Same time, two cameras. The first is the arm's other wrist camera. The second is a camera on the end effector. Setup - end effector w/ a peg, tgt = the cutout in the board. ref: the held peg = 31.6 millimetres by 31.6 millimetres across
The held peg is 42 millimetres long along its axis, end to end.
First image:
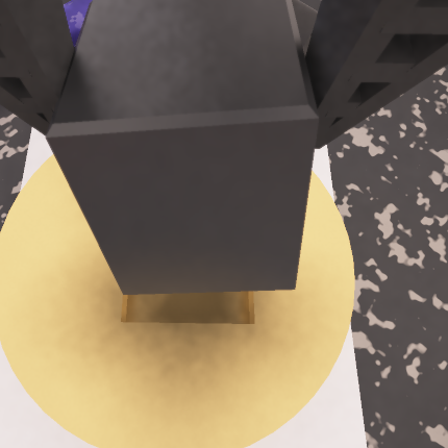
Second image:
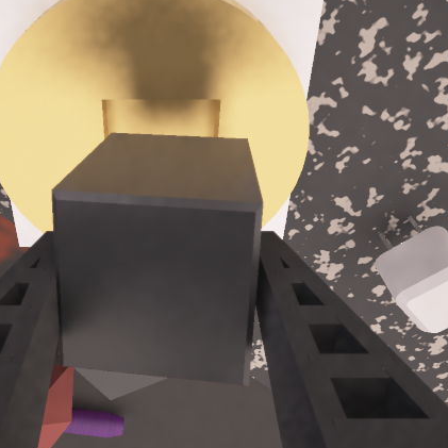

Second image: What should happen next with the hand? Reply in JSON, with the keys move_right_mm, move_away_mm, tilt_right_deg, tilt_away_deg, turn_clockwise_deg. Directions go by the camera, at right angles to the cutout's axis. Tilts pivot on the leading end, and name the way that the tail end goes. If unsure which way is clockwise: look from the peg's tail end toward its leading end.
{"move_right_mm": -3.8, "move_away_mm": 0.0, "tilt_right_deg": 7, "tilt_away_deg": 15, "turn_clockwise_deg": 0}
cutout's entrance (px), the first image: (188, 258)
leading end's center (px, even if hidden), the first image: (207, 225)
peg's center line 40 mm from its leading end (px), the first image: (183, 57)
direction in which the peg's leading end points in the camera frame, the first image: [0.12, 0.63, 0.77]
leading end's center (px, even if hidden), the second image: (177, 197)
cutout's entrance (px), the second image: (161, 151)
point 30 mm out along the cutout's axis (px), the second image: (161, 216)
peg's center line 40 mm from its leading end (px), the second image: (154, 286)
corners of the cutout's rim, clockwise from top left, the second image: (101, 99), (220, 99), (213, 197), (108, 197)
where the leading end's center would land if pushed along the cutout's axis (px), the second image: (174, 151)
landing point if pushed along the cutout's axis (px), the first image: (203, 258)
